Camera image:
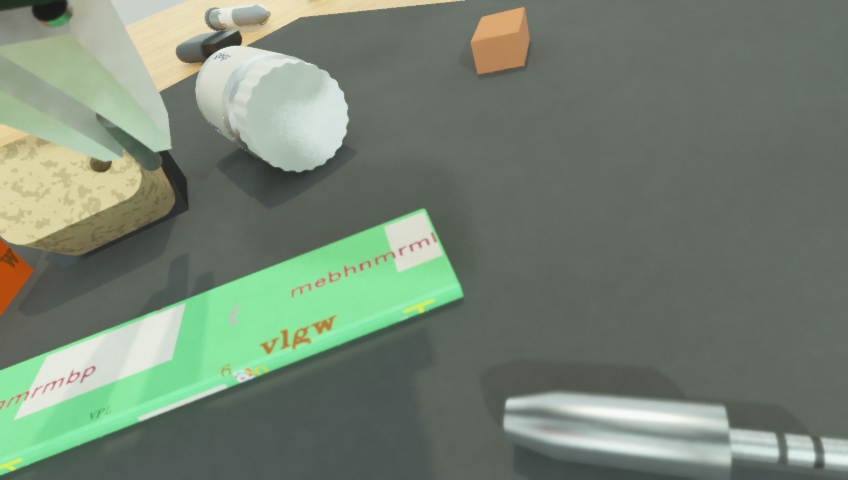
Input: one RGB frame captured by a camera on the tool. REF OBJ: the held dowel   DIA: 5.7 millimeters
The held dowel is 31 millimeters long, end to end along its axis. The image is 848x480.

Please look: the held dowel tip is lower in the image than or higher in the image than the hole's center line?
Lower

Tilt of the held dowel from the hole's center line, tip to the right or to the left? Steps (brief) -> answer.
Tip at (151, 161)
20 mm back along its center line: (127, 134)
If it were straight, that would be at (116, 136)
The difference has a component of 10.7 px to the right
At about 4.37 px/mm, that's 10.7 / 4.37 = 2.4 mm
Its rear end leans asin(2.4 / 20) = 7° that way, so its tip points to the left
=> Left

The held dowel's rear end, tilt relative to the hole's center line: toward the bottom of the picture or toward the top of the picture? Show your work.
Tip at (151, 161)
20 mm back along its center line: (127, 134)
If it were straight, that would be at (116, 136)
The difference has a component of 2.5 px toward the top of the picture
At about 3.95 px/mm, that's 2.5 / 3.95 = 0.6 mm
Its rear end leans asin(0.6 / 20) = 2° that way, so its tip points toward the bottom of the picture
=> Up

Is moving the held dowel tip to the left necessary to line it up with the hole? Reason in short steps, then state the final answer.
Tip at (151, 161), hole at (99, 161)
Gap along the axis ≈ 8.2 mm
Pushed straight in, it lands at (162, 169)
Its miss has a component of 63.5 px to the right
Scale that way ≈ 3.58 px/mm
Offset = 63.5 / 3.58 = 17.7 mm
=> Yes
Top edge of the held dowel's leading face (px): (151, 151)
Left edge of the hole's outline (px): (88, 161)
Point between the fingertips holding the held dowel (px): (138, 138)
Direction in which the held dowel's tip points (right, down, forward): [-0.24, 0.16, 0.96]
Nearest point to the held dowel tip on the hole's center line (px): (84, 153)
